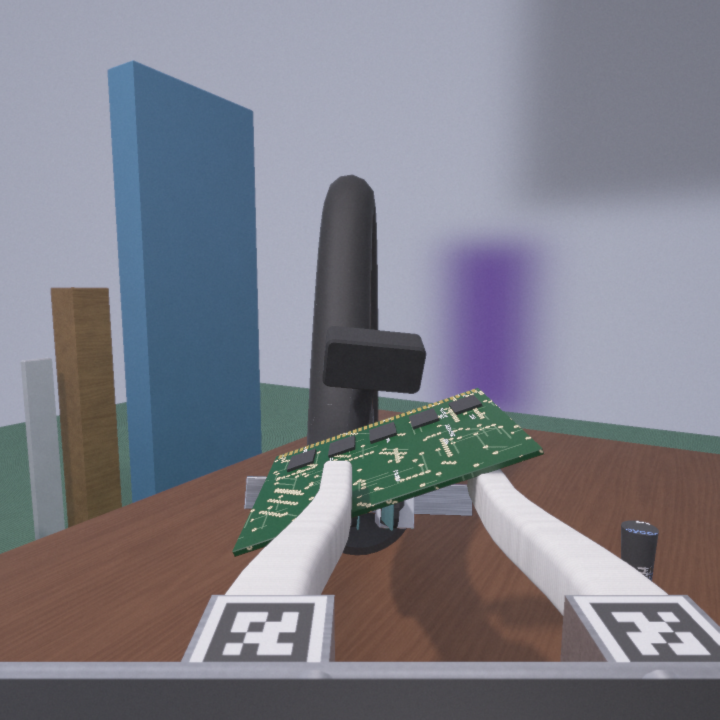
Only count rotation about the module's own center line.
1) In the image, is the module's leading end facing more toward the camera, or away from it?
Away
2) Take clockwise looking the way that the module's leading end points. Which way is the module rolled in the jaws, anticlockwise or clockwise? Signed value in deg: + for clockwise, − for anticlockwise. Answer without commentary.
-19
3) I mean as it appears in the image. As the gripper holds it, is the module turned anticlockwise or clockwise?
Anticlockwise
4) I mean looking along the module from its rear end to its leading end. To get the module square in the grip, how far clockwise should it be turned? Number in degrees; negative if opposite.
19
